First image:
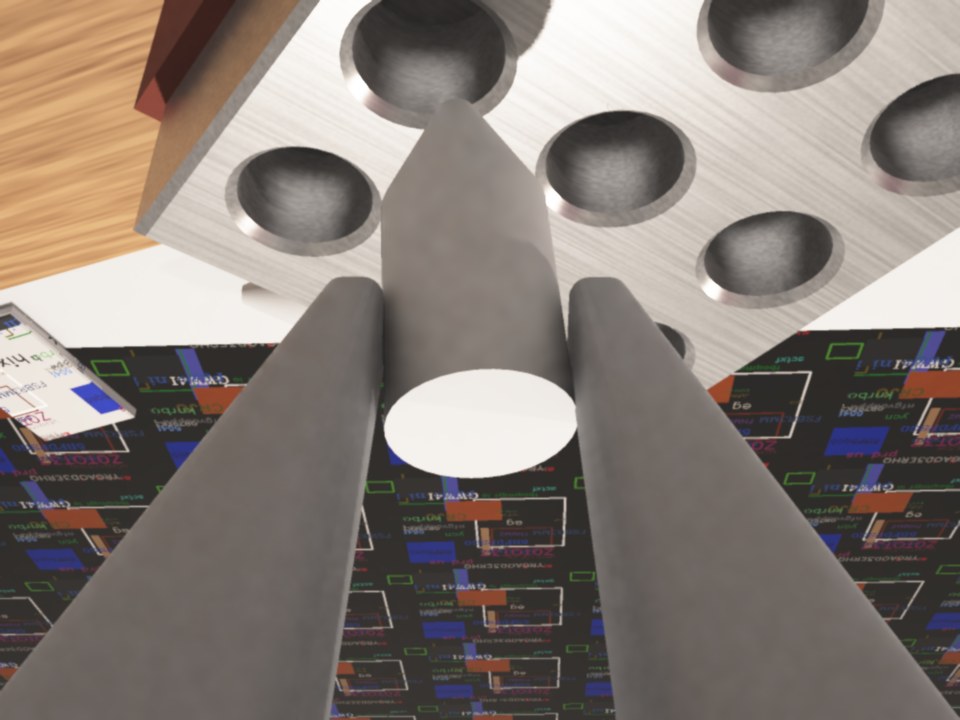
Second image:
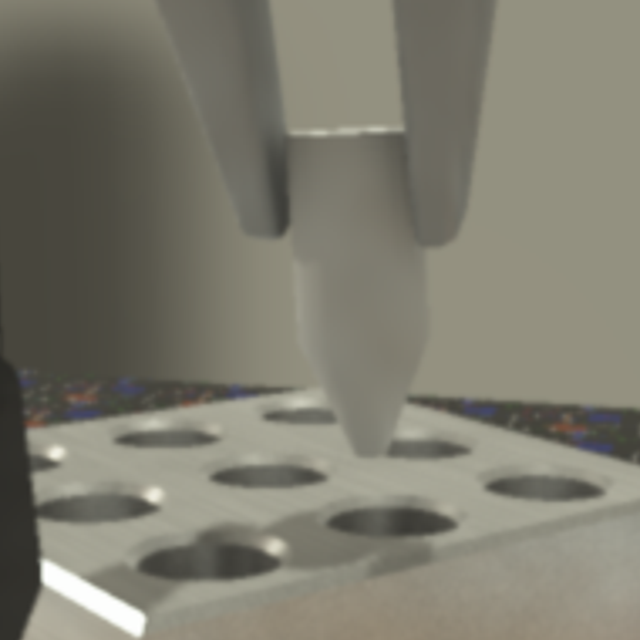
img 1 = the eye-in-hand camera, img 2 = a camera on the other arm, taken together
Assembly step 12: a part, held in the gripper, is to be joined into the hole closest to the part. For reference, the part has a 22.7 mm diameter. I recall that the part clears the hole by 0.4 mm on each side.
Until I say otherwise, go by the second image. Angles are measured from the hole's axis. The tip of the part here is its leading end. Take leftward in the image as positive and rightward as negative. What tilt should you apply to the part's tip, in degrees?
4°
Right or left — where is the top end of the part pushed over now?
It is pushed over to the left.
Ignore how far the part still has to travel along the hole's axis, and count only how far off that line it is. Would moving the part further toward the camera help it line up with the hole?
Yes
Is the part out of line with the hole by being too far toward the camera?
No
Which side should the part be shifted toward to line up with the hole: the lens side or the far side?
the lens side
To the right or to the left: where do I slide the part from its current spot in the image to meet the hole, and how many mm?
To the right, 4 mm
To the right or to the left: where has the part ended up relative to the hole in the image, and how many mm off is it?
To the left, 4 mm
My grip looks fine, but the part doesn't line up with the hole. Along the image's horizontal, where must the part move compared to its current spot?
To the right of it.
